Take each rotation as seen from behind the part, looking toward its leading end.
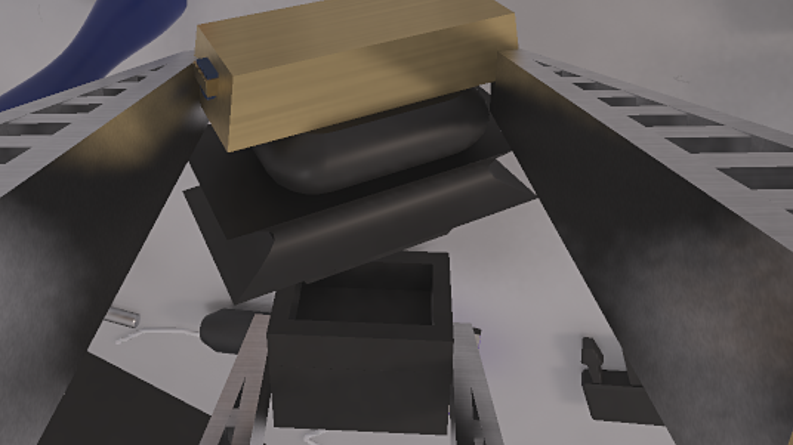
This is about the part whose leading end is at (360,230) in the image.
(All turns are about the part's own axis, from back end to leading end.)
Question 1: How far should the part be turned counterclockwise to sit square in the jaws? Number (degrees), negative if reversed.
-25
